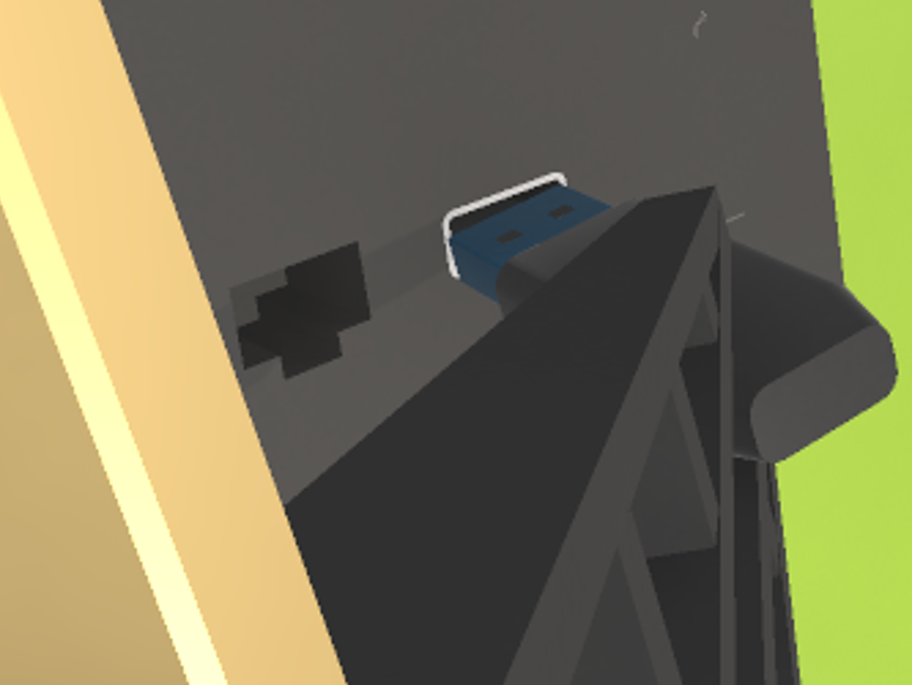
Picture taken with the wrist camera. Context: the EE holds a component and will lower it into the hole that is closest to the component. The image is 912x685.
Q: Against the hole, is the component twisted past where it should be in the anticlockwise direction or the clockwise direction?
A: anticlockwise
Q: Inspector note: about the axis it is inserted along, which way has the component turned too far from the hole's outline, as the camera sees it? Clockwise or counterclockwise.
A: counterclockwise
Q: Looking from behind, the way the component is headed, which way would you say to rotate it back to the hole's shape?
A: Clockwise.
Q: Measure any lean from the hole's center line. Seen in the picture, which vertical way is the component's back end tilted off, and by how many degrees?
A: Down, 5°
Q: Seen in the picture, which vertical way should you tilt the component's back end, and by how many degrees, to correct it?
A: Up, 5°
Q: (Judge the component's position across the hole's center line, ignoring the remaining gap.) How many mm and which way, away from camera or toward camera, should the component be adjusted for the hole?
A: 3 mm away from the camera.
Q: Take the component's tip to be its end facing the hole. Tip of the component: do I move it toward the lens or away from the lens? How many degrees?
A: Toward the lens, 6°
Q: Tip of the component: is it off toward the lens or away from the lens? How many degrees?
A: Away from the lens, 6°
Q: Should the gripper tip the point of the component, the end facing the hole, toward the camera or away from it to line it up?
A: Toward the camera
